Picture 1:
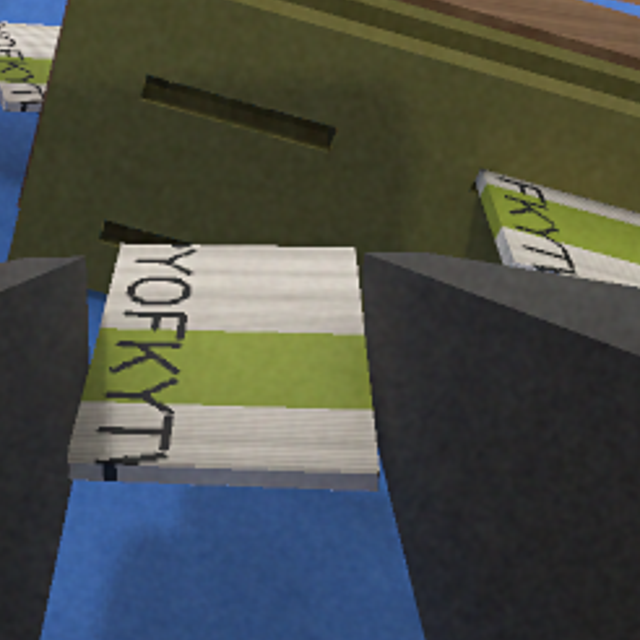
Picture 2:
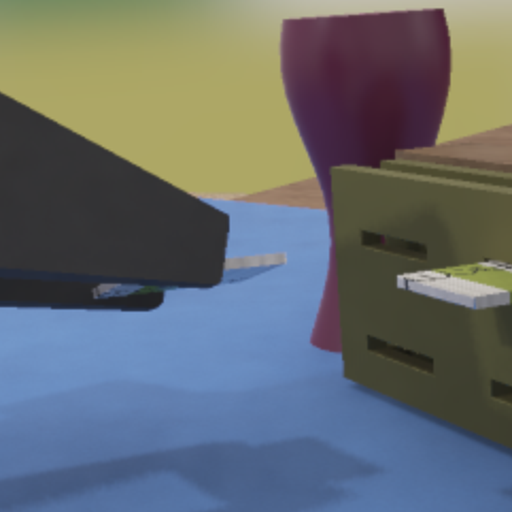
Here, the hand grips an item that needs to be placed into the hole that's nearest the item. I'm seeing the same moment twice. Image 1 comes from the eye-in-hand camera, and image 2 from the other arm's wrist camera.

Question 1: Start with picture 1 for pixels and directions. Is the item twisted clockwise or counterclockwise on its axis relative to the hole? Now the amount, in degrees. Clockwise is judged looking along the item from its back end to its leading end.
18 degrees counterclockwise
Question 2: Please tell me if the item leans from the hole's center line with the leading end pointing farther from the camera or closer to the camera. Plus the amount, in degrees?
2 degrees farther
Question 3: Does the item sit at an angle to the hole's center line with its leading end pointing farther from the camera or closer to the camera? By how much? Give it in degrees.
2 degrees farther
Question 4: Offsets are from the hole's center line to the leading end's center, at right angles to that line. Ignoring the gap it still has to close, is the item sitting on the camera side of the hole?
No
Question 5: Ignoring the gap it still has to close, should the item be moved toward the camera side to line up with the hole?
Yes
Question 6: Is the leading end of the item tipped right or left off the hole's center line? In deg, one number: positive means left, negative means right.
-1
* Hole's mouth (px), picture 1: [239, 114]
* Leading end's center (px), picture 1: [237, 253]
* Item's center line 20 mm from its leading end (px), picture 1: [228, 377]
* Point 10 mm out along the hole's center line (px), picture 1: [237, 151]
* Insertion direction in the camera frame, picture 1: [0.07, -0.45, 0.89]
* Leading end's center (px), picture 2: [262, 268]
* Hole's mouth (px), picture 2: [392, 245]
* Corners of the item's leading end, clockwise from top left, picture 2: [238, 272], [285, 252], [287, 263], [240, 282]
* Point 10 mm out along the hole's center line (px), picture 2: [350, 251]
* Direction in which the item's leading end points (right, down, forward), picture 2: [0.94, -0.06, 0.33]
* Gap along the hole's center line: 30 mm
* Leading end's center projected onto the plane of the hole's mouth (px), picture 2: [394, 249]
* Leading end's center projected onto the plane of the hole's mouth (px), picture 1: [242, 119]
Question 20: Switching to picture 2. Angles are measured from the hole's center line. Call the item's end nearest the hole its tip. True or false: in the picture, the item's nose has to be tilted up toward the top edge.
True
